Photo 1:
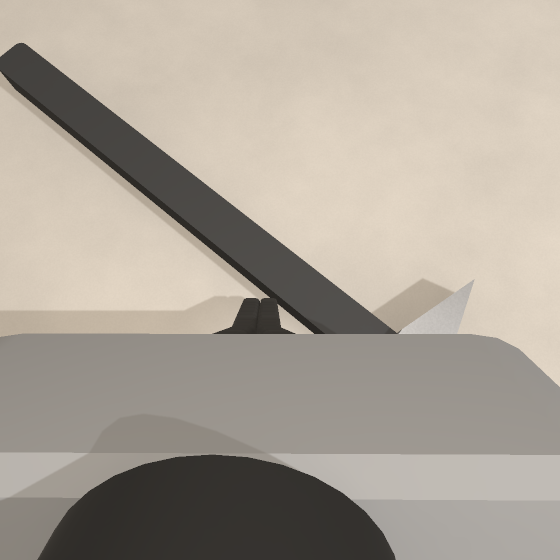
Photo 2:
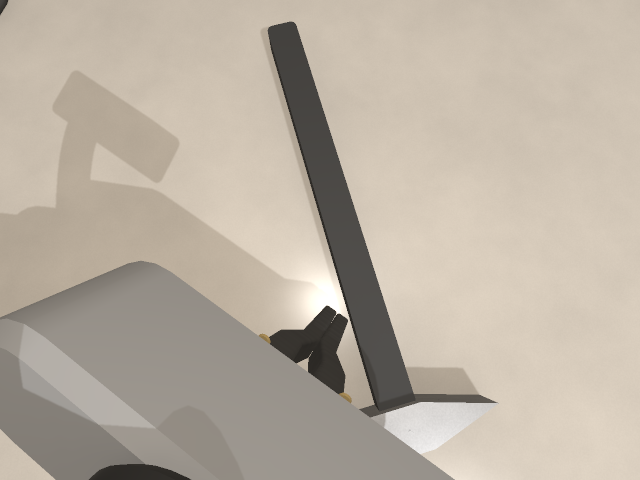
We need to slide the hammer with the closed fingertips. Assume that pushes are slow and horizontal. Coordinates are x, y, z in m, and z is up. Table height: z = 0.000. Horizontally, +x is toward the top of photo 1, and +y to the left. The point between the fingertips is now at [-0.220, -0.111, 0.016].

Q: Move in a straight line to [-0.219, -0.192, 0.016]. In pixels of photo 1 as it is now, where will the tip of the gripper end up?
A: [463, 311]

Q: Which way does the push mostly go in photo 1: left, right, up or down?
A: right

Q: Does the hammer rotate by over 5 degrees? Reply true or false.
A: true

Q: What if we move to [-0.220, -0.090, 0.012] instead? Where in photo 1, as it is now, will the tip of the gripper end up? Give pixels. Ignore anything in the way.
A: [210, 316]
